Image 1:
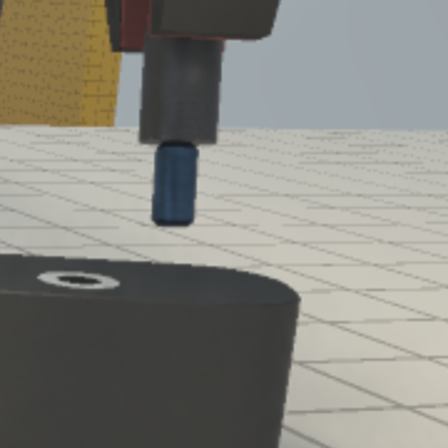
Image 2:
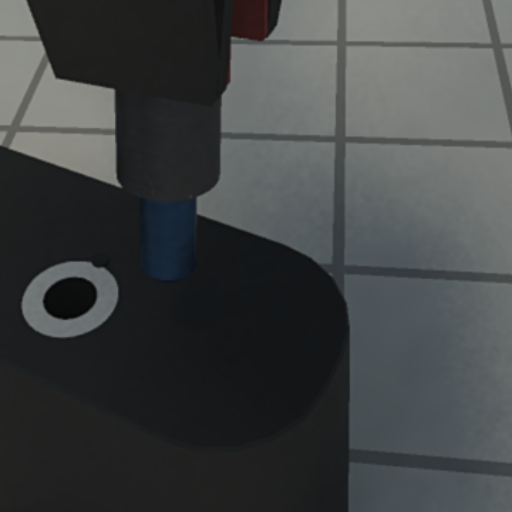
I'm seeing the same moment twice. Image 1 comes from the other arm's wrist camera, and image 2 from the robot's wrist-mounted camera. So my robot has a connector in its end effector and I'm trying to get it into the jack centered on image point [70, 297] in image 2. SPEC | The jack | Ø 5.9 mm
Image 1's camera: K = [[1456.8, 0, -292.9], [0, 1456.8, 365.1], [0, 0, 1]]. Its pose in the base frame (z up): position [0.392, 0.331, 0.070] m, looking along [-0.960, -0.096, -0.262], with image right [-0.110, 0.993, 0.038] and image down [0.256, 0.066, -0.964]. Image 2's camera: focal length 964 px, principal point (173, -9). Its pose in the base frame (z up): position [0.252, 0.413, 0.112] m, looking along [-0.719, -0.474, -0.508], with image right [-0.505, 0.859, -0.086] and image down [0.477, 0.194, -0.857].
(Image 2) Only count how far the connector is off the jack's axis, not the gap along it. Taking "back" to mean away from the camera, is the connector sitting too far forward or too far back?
too far forward
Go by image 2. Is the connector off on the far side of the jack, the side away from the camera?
No
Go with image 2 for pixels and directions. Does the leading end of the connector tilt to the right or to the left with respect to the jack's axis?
Left
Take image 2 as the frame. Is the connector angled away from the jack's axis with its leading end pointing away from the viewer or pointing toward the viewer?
Toward
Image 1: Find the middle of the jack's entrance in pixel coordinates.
(78, 280)
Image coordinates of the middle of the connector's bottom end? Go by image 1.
(172, 227)
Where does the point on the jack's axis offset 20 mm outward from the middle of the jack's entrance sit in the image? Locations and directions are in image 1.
(95, 128)
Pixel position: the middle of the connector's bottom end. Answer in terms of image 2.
(168, 270)
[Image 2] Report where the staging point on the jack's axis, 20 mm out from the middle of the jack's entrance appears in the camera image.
(41, 153)
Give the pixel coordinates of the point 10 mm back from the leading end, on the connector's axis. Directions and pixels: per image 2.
(168, 182)
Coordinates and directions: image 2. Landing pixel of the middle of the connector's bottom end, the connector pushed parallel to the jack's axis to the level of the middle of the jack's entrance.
(174, 321)
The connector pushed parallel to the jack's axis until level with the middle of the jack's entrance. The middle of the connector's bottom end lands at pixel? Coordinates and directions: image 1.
(165, 282)
